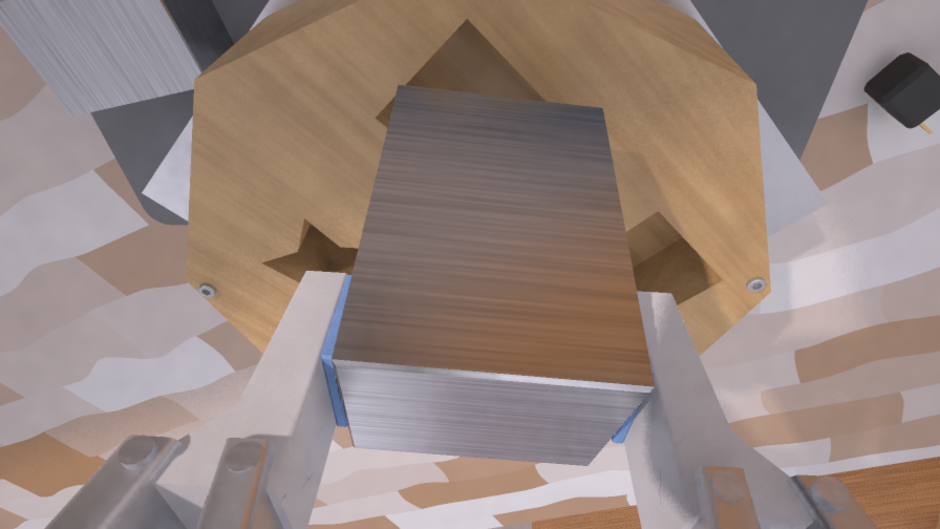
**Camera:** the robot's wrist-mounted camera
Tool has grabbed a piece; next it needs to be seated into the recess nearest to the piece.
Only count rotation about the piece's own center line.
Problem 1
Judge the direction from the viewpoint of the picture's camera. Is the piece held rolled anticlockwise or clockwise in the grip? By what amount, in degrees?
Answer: 3° clockwise
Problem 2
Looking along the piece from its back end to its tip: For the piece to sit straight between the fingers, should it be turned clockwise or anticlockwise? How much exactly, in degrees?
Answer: 3° anticlockwise
